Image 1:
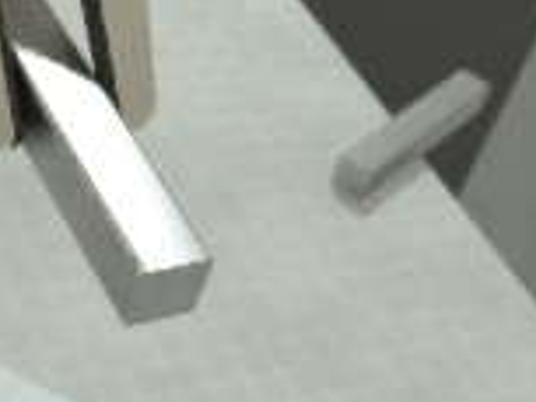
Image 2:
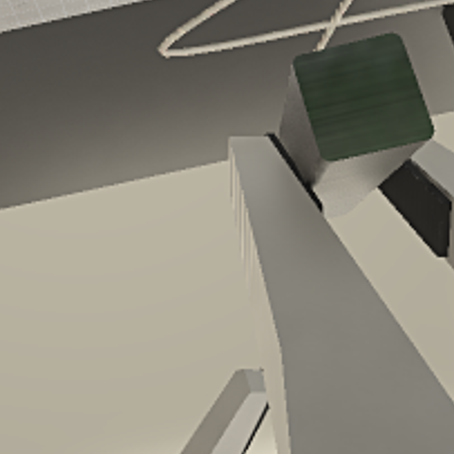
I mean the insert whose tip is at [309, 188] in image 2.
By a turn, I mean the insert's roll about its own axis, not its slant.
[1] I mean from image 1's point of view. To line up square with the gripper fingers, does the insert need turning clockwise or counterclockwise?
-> Counterclockwise

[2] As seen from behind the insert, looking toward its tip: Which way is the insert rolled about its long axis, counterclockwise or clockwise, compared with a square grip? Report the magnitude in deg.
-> 10 degrees counterclockwise

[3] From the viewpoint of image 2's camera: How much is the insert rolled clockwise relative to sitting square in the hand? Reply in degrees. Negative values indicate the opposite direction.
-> -10

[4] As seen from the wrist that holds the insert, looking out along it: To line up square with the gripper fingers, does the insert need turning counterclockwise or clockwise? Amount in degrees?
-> 10 degrees clockwise
